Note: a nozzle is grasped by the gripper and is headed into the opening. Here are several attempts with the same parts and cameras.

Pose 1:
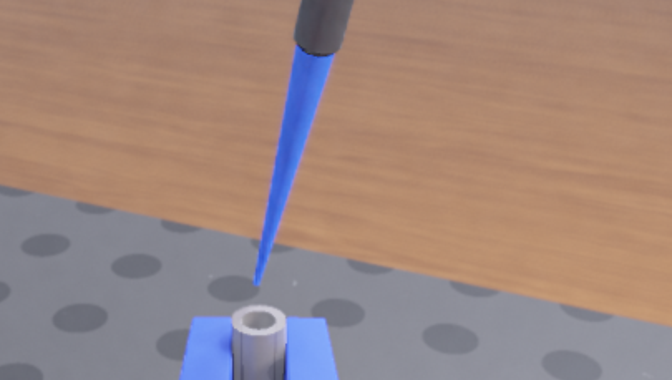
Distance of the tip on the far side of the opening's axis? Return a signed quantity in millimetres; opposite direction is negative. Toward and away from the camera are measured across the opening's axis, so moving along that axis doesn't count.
6

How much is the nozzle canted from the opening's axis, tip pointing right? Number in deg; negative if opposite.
-11

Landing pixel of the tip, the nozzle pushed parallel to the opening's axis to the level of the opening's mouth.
[256, 301]

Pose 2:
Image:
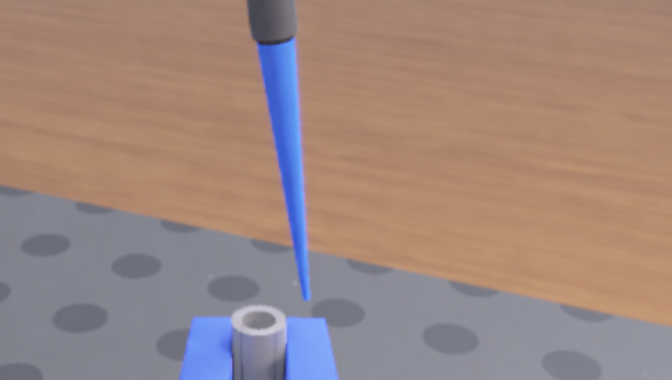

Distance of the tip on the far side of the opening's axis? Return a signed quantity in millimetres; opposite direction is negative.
6

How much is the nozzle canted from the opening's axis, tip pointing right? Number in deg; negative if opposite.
8

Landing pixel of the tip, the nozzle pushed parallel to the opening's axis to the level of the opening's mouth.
[306, 305]

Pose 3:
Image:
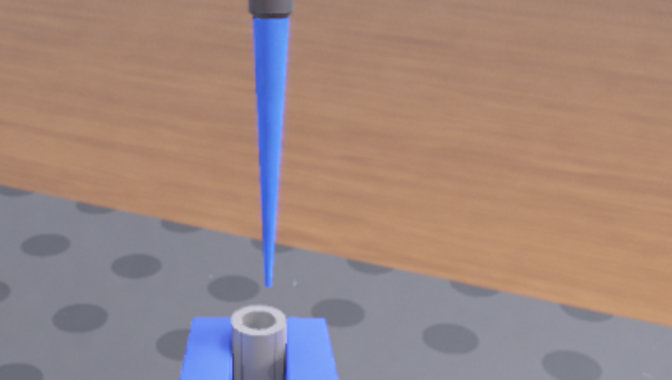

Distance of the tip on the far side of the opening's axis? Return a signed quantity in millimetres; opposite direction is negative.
8

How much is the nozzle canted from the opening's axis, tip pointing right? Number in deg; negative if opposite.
0

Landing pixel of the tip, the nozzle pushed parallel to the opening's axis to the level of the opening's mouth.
[267, 296]
